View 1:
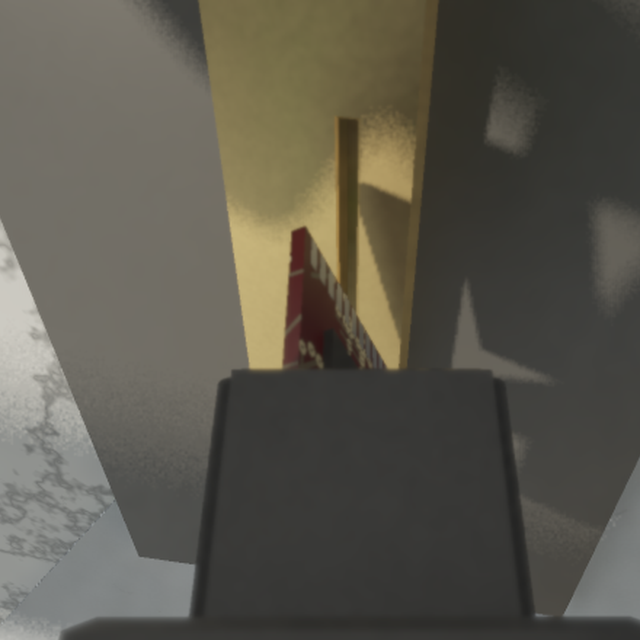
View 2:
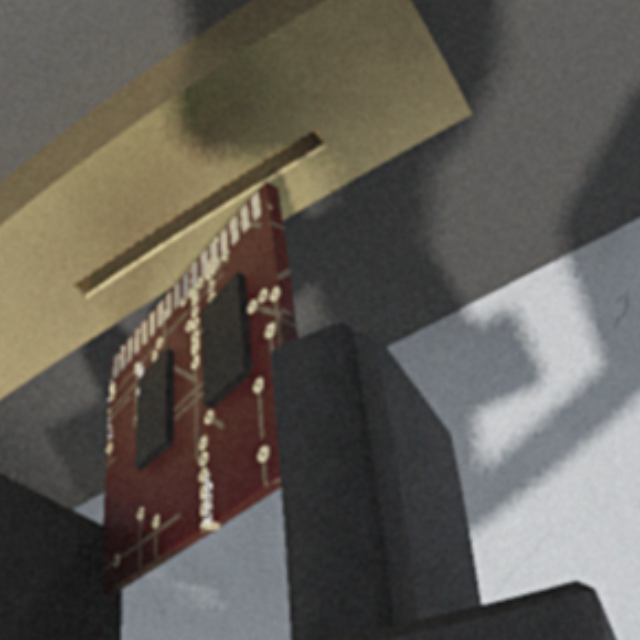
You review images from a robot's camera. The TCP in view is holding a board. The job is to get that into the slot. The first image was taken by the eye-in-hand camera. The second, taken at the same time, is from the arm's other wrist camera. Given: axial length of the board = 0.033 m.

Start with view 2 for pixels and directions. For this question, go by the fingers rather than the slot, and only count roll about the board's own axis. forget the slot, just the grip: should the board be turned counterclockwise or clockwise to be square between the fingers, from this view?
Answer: clockwise
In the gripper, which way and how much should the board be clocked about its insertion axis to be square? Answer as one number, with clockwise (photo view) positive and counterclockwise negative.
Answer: 23.0°
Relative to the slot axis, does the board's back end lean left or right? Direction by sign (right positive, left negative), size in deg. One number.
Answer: -1.8
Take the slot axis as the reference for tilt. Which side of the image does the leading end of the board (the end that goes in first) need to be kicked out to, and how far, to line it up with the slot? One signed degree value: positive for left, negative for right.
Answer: 1.8°
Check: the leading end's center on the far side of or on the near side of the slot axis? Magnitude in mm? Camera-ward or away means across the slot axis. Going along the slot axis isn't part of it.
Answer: 5.2 mm to the far side
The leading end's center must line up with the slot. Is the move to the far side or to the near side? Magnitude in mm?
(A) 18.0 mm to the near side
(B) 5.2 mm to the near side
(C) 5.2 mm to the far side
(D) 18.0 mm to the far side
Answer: B
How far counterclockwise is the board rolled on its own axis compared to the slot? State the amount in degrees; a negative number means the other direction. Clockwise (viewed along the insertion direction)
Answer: 23.2
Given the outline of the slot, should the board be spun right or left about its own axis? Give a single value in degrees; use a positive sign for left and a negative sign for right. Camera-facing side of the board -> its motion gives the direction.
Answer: -23.2
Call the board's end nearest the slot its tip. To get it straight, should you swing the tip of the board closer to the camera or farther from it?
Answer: farther
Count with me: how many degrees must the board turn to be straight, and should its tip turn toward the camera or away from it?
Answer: 12.3 degrees, away from the camera.
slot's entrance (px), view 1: (347, 278)
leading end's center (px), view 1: (367, 343)
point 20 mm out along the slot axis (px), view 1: (315, 389)
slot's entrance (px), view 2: (192, 216)
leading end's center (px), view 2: (184, 282)
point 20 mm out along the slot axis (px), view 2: (199, 314)
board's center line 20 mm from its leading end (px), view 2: (185, 425)
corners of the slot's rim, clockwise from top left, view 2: (75, 285), (315, 131), (324, 145), (86, 295)
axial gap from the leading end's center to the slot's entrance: 6.6 mm
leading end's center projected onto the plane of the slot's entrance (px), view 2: (182, 252)
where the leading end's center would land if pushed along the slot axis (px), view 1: (375, 310)
